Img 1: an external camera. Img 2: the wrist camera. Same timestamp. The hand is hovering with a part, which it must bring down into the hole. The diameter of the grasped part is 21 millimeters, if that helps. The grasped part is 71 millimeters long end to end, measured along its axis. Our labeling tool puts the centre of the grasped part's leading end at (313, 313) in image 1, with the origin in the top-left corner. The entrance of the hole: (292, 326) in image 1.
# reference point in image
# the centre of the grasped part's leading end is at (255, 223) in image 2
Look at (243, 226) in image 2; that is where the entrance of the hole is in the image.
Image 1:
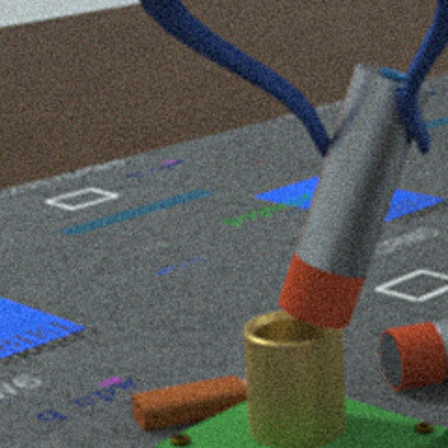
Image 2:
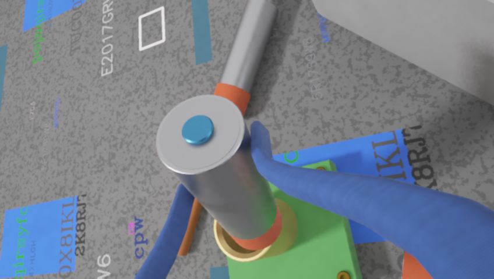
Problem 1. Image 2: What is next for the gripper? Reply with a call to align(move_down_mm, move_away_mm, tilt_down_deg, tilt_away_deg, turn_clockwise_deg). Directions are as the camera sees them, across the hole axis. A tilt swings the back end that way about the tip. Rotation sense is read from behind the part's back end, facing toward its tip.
align(1.2, 8.2, 16, 12, 0)
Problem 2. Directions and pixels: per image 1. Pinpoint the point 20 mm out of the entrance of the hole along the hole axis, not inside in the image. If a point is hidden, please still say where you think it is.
(289, 259)
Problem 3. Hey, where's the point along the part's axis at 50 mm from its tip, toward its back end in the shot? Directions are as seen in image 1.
(369, 146)
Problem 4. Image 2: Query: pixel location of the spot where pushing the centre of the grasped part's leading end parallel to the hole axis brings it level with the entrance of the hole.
(261, 223)
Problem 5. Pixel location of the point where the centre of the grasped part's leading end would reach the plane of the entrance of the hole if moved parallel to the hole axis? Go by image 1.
(314, 332)
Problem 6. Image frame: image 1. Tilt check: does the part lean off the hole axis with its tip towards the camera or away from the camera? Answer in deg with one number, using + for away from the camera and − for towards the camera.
-1
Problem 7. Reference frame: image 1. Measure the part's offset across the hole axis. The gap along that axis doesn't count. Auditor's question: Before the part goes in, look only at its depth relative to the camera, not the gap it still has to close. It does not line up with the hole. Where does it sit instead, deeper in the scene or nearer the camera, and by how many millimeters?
Nearer the camera, 6 mm
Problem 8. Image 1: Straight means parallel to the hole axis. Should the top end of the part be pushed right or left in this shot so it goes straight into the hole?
Left.
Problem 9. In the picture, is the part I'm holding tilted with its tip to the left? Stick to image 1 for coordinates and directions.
Yes
